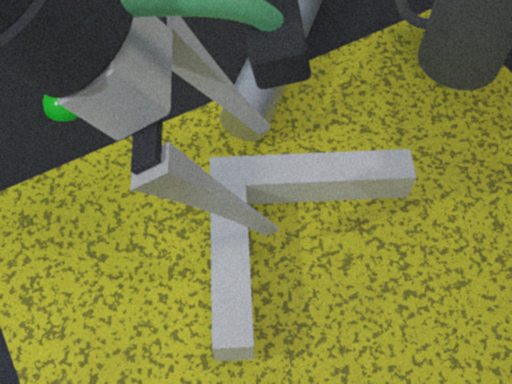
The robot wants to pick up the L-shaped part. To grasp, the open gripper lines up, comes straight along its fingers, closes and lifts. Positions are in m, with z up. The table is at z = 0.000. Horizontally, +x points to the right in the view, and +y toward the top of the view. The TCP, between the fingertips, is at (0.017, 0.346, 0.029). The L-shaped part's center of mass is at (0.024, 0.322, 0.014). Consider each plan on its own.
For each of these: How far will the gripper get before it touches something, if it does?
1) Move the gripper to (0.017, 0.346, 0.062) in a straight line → All the way
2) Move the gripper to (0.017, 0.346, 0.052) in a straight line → All the way
